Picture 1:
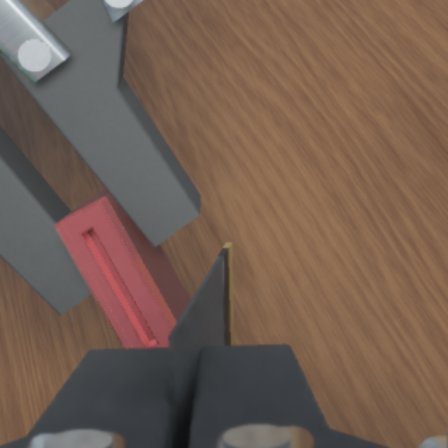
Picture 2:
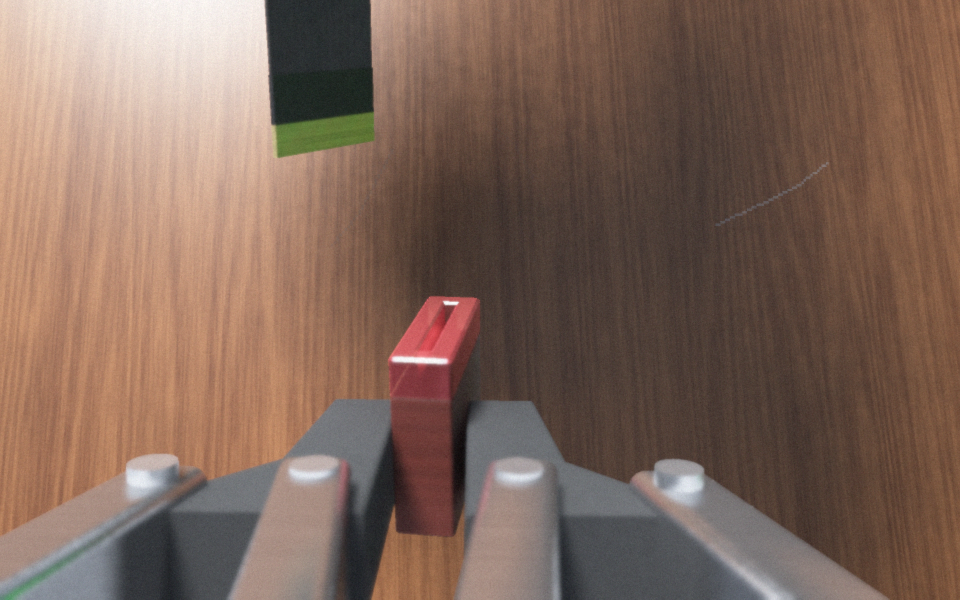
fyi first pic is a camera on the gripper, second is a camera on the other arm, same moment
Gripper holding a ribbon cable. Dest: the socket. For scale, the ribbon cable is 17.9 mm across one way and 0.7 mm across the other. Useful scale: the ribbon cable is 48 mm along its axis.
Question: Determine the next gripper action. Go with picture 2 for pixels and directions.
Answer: Tilt the ribbon cable's rear end 3° to the far side, pivoting on its tip. Twist it 27° counterclockwise, as seen from its rear end. Move the ribbon cable 13.6 mm right and 10.2 mm to the near side. Then push it straight in.
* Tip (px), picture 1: x=230, y=314
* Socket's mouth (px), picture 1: x=119, y=289
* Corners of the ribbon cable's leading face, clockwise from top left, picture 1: x=226, y=242, x=232, y=242, x=235, y=384, x=229, y=384
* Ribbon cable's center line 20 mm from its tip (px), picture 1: x=212, y=356
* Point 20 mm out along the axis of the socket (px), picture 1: x=96, y=324
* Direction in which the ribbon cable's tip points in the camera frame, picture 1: [0.06, -0.11, 0.99]
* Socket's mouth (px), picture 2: x=438, y=324
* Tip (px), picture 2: x=327, y=148
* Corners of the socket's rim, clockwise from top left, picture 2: x=444, y=302, x=456, y=302, x=431, y=350, x=417, y=349
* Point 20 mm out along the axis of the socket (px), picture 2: x=435, y=171
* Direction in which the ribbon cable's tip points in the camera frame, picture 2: [-0.02, 0.94, 0.34]
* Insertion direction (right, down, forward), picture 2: [0.01, 0.95, 0.30]
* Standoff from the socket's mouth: 21.9 mm
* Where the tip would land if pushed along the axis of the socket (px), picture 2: x=336, y=305
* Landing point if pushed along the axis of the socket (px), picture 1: x=238, y=276
